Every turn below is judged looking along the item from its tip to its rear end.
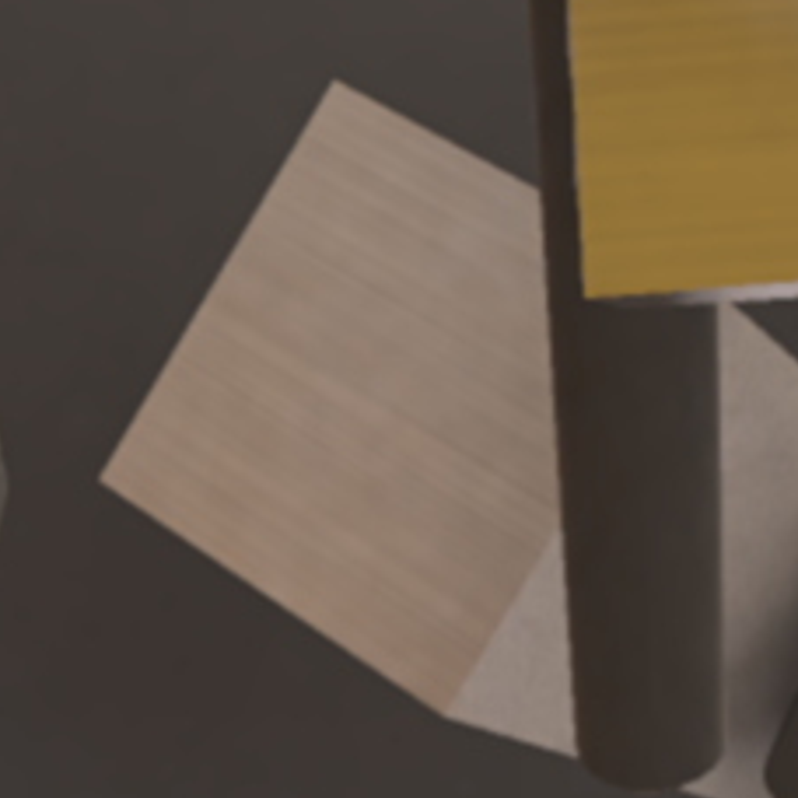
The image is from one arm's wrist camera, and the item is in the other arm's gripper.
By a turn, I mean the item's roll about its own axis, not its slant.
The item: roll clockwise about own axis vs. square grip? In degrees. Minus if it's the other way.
+6.6

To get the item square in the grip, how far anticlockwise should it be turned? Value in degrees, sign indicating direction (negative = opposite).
+6.6
